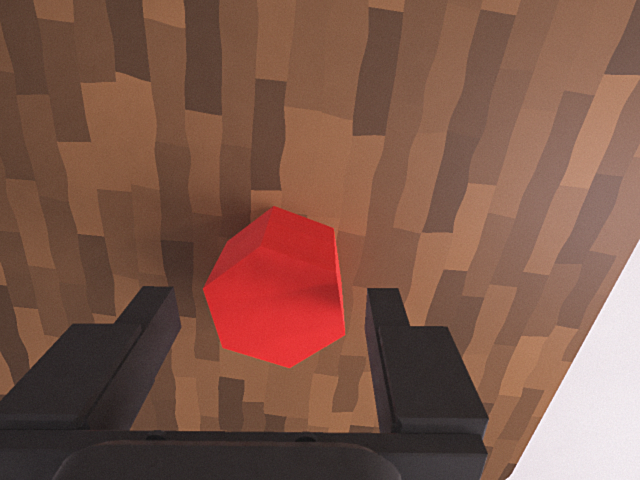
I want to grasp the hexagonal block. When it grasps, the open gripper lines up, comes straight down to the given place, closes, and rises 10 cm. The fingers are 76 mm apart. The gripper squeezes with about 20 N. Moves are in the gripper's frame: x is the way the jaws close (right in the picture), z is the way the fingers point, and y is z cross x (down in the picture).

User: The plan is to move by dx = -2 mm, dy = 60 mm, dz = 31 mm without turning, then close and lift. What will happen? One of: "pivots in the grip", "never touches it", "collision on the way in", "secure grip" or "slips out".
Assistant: never touches it

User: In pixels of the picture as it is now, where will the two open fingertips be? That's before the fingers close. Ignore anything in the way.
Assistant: [211, 360] and [349, 361]
